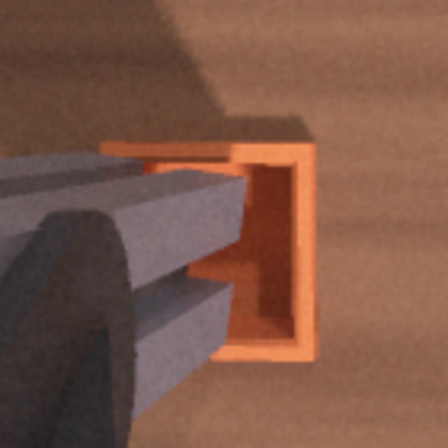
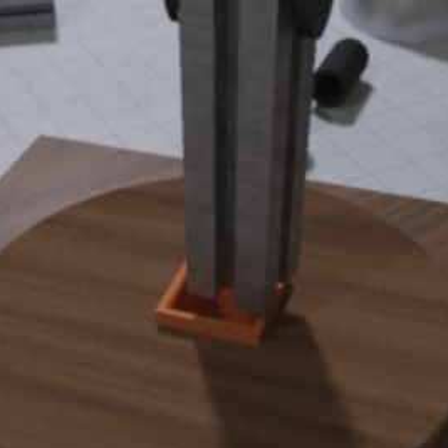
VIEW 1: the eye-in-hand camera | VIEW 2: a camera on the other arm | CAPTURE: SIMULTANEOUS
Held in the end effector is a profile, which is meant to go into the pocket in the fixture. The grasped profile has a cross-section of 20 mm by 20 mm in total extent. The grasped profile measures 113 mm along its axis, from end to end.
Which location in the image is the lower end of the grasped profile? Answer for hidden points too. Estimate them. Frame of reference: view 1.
(154, 247)
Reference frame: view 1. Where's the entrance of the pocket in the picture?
(205, 251)
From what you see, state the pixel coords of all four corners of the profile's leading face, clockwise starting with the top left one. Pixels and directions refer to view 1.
(85, 151), (247, 177), (225, 344), (65, 315)
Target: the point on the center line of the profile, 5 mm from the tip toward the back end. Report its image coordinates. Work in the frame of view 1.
(143, 251)
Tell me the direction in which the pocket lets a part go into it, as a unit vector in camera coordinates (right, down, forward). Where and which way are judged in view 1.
[0.00, 0.03, 1.00]
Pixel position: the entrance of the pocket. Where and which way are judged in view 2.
(224, 288)
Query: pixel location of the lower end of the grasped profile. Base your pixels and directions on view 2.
(243, 279)
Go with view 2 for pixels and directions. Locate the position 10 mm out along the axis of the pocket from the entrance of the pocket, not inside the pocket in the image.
(224, 256)
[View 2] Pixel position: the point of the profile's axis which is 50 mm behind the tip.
(248, 83)
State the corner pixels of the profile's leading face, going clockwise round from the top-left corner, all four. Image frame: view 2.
(225, 246), (298, 267), (263, 315), (187, 291)
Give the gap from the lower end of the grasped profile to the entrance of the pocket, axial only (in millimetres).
4.9 mm
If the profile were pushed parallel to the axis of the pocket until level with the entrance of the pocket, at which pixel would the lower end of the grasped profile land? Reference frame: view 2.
(243, 295)
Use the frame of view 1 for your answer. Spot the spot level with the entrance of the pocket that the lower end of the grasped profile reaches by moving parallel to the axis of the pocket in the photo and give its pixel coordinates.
(164, 244)
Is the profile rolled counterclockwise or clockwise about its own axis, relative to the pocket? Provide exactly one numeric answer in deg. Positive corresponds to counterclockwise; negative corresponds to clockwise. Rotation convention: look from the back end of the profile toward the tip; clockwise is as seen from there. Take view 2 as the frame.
-8
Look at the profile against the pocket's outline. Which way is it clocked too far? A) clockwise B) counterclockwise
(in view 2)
A
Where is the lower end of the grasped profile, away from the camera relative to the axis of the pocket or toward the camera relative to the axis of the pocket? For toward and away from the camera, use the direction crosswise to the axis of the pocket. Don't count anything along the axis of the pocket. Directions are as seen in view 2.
toward
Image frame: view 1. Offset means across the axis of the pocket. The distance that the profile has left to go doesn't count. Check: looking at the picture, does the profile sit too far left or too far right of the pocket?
Too far left
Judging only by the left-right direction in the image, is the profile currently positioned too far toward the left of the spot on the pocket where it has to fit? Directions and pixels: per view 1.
Yes
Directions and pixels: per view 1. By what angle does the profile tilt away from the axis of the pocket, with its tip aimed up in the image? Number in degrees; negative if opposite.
0
